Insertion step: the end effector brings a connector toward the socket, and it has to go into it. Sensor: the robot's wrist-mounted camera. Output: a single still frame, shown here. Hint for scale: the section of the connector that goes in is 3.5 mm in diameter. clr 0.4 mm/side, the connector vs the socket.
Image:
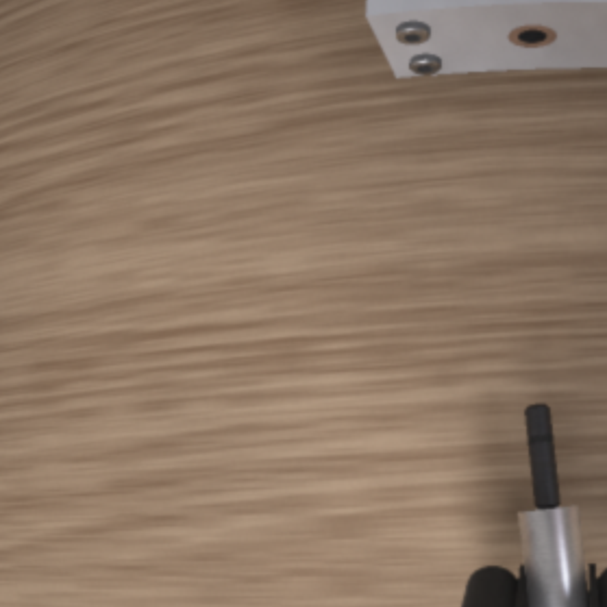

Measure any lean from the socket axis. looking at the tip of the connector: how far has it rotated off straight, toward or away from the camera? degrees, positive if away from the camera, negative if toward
+5°
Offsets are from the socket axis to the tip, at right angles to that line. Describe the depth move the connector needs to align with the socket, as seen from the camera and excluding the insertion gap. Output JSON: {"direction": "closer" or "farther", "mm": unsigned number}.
{"direction": "closer", "mm": 3}
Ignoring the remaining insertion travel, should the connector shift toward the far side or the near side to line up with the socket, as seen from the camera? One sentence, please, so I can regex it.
It should shift toward the near side.
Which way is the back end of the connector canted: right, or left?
It's canted right.
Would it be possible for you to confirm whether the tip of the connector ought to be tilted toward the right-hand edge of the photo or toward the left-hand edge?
It ought to be tilted toward the right-hand edge.
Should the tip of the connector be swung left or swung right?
It should be swung right.
